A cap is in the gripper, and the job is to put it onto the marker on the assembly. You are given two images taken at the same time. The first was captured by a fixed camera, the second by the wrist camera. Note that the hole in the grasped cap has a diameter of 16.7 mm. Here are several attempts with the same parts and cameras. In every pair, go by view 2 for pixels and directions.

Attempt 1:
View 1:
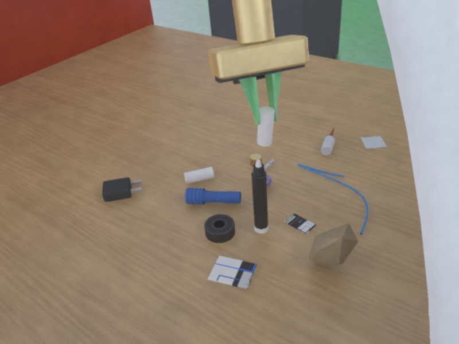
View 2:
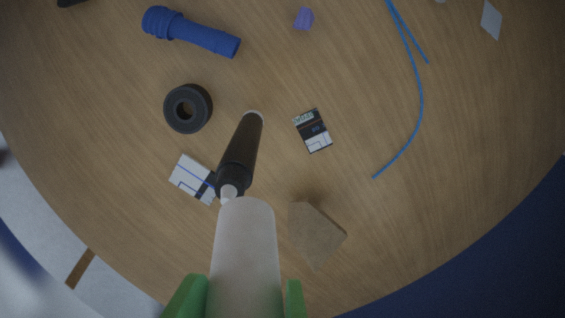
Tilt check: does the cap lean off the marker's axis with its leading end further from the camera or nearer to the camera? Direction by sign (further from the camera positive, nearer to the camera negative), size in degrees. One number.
-3
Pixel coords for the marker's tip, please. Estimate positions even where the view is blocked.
(225, 202)
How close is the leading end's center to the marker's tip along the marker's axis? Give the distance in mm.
19.6 mm

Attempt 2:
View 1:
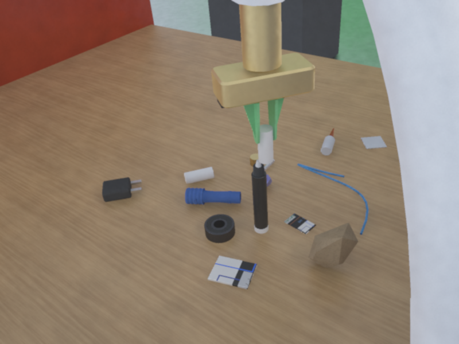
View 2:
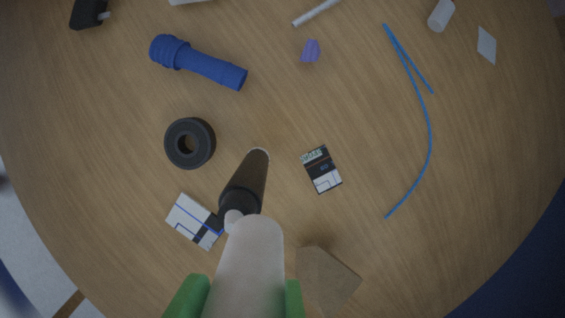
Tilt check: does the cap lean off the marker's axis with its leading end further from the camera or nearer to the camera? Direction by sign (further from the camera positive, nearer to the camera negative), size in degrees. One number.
-1
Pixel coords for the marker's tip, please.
(230, 228)
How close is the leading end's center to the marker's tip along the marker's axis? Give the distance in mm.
0.3 mm
